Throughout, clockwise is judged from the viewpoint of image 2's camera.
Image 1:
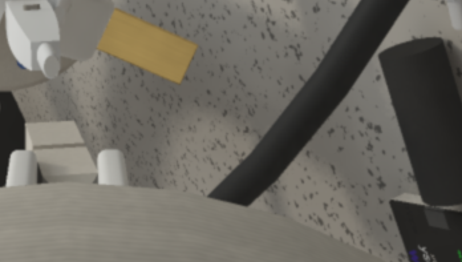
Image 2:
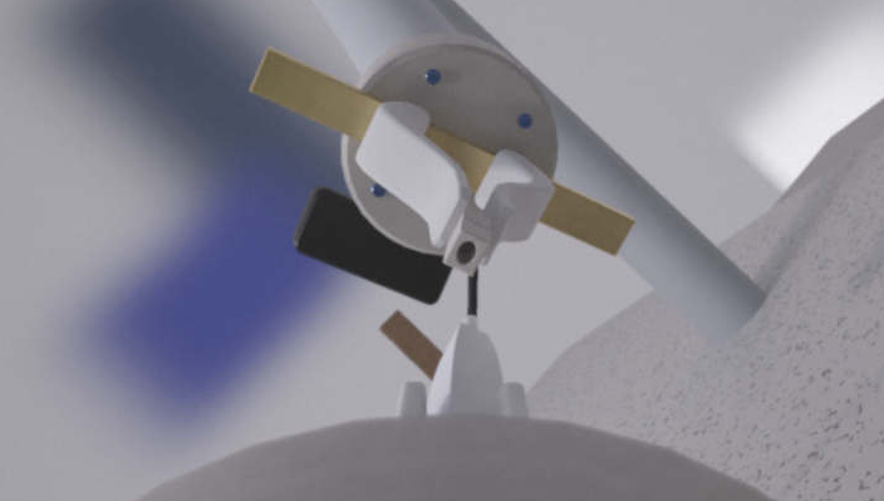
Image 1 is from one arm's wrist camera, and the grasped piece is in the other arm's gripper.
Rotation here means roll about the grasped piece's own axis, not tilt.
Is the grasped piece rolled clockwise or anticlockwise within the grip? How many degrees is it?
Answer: Clockwise, 26.7 degrees

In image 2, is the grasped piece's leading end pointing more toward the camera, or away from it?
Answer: Away

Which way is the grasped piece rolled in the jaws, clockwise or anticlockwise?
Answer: Clockwise
